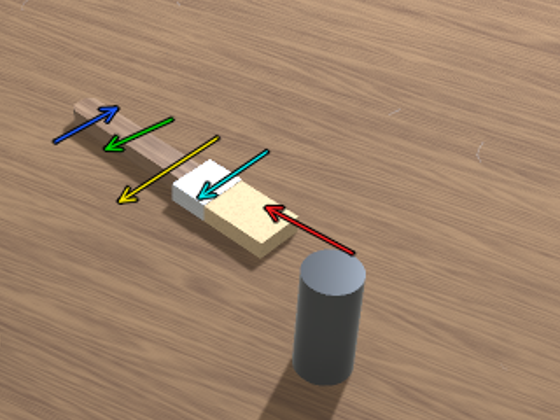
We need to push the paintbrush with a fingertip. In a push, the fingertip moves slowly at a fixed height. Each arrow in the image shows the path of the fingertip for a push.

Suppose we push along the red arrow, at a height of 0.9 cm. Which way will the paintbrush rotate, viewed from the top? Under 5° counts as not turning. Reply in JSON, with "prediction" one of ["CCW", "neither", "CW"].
{"prediction": "neither"}
